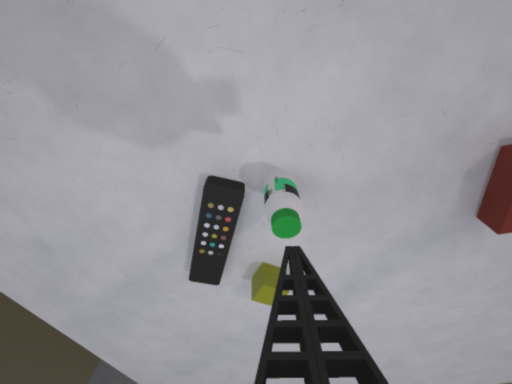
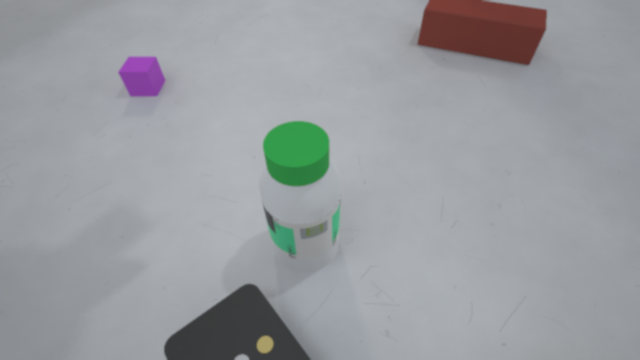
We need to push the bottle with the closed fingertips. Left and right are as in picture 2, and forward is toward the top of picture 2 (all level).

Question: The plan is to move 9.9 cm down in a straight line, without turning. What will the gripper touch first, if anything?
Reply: Nothing
